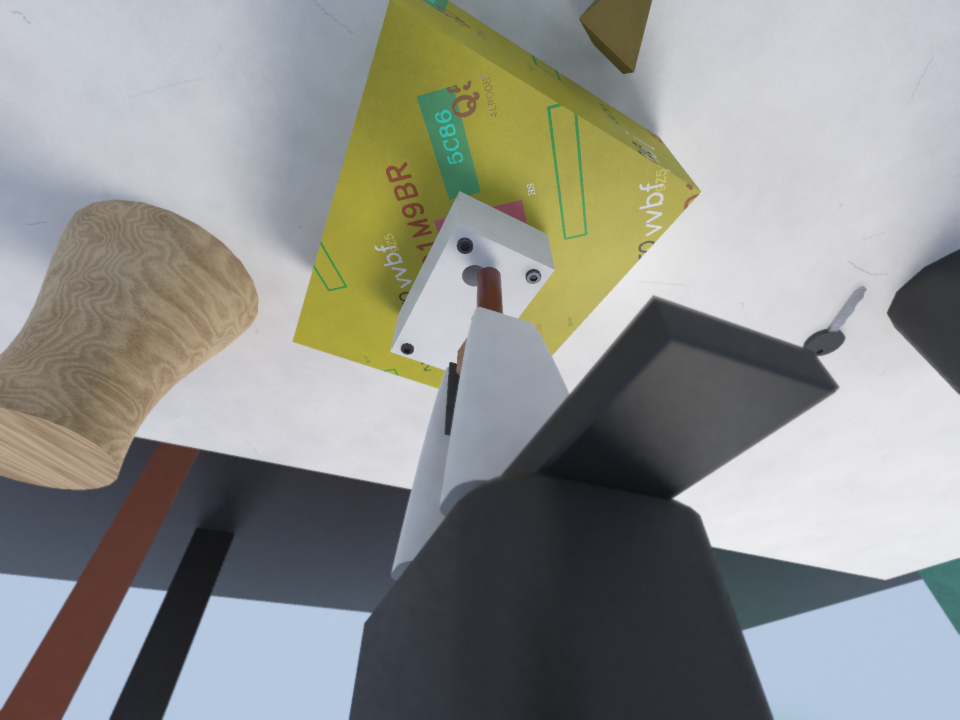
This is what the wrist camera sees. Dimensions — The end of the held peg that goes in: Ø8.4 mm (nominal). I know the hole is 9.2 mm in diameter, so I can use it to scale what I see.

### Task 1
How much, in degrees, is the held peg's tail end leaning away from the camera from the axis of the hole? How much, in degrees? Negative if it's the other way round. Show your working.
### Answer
If it were straight, the held peg would be seen about 36° from end-on
It's seen about 35° from end-on
Its tail end leans 36 - 35 = 1° nearer to the camera, so its leading end points further from the camera
So: -1
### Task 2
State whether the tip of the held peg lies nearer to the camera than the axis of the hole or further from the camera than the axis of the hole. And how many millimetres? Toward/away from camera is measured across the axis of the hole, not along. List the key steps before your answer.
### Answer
Leading end at [488, 277], hole at [474, 276]
Gap along the axis ≈ 3.5 mm
Pushed straight in, it lands at [488, 271]
Its miss has a component of 4.7 px nearer to the camera
Scale that way ≈ 2.36 px/mm
Offset = 4.7 / 2.36 = 2.0 mm
So: 2.0 mm nearer
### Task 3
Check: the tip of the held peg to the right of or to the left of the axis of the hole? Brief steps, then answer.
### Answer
Leading end at [488, 277], hole at [474, 276]
Gap along the axis ≈ 3.5 mm
Pushed straight in, it lands at [488, 271]
Its miss has a component of 14.0 px to the right
Scale that way ≈ 2.82 px/mm
Offset = 14.0 / 2.82 = 5.0 mm
So: Right
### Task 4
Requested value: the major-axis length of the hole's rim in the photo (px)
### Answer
26
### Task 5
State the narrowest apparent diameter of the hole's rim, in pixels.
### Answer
21
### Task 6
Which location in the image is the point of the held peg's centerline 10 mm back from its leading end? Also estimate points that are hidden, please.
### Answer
[489, 294]
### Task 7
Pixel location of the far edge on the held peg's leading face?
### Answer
[488, 286]
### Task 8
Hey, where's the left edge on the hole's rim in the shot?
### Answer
[461, 276]
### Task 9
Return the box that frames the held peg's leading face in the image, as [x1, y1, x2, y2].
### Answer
[476, 266, 500, 286]
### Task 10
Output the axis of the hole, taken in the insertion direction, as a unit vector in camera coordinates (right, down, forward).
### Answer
[0.00, -0.72, 0.69]
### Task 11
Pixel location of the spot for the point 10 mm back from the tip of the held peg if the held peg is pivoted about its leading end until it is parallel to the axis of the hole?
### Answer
[489, 294]
